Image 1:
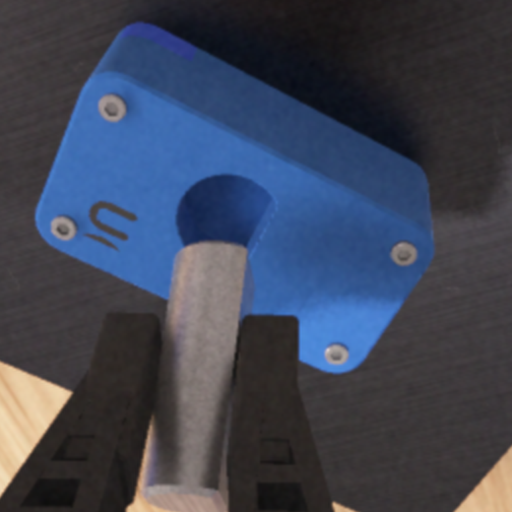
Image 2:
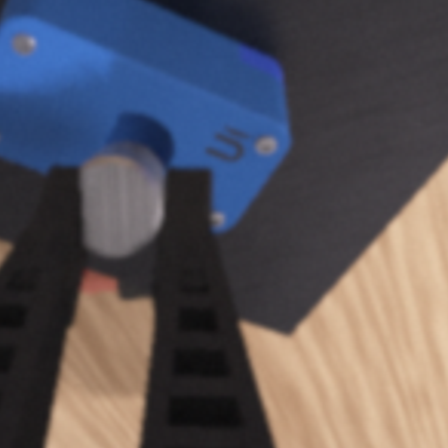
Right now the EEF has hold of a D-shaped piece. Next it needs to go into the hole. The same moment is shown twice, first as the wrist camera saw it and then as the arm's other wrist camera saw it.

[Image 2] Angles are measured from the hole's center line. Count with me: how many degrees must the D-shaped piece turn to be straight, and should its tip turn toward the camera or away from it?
33 degrees, toward the camera.

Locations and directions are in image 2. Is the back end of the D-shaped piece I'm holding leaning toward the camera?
Yes.

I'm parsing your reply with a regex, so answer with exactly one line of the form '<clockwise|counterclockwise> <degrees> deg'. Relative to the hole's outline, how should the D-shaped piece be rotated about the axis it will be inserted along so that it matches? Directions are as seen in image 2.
clockwise 28 deg

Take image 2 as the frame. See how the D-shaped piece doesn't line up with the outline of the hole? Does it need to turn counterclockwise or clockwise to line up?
clockwise

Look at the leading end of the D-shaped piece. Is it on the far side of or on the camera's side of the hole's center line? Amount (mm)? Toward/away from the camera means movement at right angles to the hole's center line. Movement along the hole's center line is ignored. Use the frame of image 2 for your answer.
0.5 mm to the camera's side
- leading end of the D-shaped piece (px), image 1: (224, 261)
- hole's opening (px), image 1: (229, 224)
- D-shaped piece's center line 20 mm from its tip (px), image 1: (209, 375)
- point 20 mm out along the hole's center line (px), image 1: (214, 284)
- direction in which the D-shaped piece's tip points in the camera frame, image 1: [0.09, -0.94, 0.32]
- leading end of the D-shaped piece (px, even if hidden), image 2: (125, 180)
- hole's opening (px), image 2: (131, 148)
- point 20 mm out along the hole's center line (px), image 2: (125, 209)
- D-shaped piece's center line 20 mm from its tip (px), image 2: (119, 192)
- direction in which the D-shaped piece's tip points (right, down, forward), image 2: [-0.04, -0.19, 0.98]
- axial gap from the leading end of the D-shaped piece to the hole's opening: 11.7 mm
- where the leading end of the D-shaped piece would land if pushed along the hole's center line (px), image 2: (129, 145)
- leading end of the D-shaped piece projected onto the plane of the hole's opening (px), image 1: (232, 227)

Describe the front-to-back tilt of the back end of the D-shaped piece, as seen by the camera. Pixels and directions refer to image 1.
Leaning away from the camera

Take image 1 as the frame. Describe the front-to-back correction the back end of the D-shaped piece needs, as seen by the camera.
Leaning toward the camera
